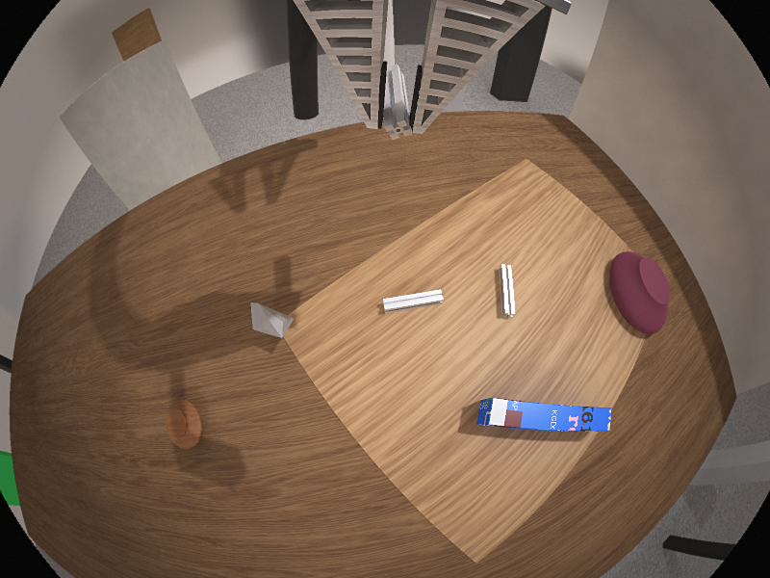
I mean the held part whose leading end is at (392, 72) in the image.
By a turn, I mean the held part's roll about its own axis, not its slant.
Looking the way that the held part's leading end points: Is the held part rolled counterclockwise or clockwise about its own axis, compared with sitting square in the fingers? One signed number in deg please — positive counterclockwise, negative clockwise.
27.2
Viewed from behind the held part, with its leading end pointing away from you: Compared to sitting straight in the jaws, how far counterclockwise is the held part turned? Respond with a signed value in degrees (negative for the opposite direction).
27.2
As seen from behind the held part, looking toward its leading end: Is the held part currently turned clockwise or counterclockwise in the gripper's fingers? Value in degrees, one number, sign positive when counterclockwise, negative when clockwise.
27.2
